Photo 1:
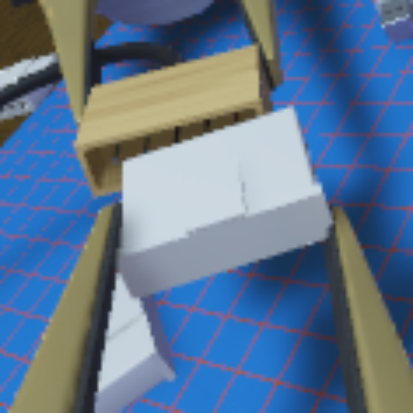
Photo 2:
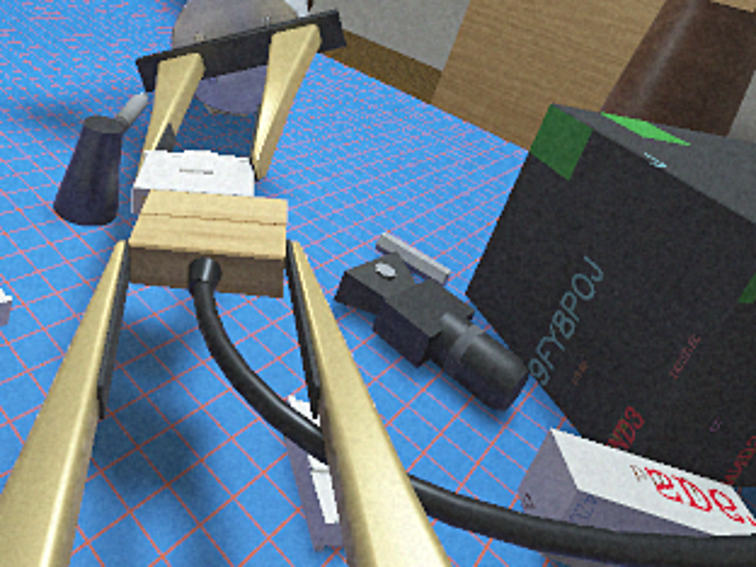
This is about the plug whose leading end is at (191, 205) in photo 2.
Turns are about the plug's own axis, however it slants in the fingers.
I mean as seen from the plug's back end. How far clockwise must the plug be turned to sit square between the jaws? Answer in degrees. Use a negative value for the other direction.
19
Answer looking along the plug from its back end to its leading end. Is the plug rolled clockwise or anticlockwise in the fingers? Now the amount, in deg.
Anticlockwise, 19 degrees
